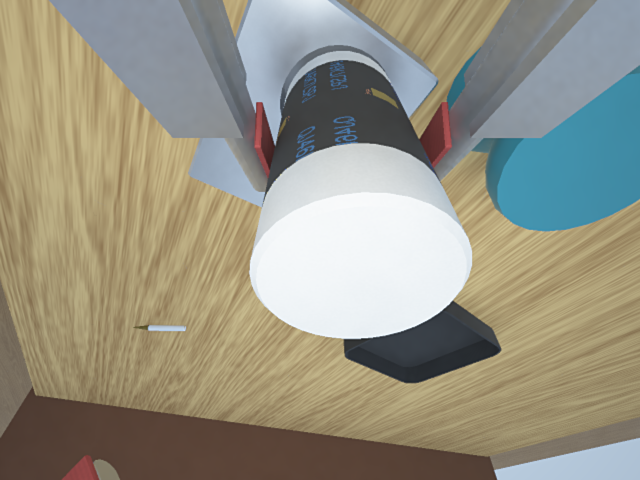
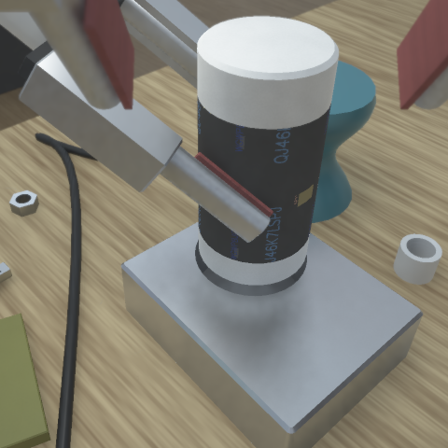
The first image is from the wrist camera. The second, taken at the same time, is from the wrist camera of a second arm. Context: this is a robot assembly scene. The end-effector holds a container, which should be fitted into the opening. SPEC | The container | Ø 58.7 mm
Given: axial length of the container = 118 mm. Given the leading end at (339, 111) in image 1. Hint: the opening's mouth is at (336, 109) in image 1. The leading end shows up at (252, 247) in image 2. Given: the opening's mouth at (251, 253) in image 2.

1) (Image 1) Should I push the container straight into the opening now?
Not yet. Move the container 0.16 cm left. Then push it straight in.
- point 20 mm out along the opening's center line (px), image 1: (338, 125)
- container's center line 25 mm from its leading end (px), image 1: (341, 132)
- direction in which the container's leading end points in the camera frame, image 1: [0.00, -0.69, 0.72]
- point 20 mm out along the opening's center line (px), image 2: (253, 225)
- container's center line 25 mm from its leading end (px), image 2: (255, 212)
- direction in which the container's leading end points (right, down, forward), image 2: [-0.02, 0.77, 0.63]
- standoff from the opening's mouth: 0.30 cm
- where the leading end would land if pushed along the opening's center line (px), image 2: (252, 251)
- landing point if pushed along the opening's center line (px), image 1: (339, 109)
